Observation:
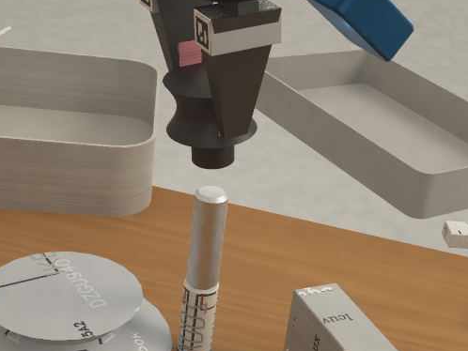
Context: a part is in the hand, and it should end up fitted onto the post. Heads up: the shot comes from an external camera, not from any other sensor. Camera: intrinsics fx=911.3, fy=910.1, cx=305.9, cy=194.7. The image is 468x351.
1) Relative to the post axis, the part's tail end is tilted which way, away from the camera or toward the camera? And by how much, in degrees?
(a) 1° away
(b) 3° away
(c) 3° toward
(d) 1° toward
c
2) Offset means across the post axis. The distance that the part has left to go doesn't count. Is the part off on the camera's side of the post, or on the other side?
the other side
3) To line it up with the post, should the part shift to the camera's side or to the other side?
the camera's side
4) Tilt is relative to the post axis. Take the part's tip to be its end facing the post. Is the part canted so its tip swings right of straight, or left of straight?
Right
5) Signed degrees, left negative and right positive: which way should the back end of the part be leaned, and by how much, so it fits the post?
+8°
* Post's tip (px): (212, 191)
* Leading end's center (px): (213, 159)
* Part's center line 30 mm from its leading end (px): (211, 107)
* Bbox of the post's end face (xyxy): [198, 185, 225, 198]
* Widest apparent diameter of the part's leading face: 43 px
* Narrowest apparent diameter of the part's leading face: 20 px
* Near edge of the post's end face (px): (211, 197)
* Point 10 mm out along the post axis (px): (213, 174)
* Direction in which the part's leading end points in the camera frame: [-0.01, 0.86, 0.51]
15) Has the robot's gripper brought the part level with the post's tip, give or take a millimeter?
No
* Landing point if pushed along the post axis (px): (210, 186)
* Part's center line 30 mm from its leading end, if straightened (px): (219, 106)
